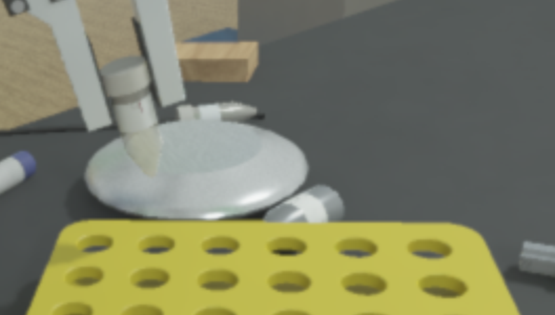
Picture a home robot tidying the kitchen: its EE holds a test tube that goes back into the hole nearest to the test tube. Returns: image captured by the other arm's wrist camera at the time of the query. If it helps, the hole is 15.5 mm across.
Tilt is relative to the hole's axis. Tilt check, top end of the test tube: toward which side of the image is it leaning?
Left
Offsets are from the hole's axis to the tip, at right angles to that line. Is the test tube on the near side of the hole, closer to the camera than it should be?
No
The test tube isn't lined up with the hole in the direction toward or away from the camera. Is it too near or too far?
Too far
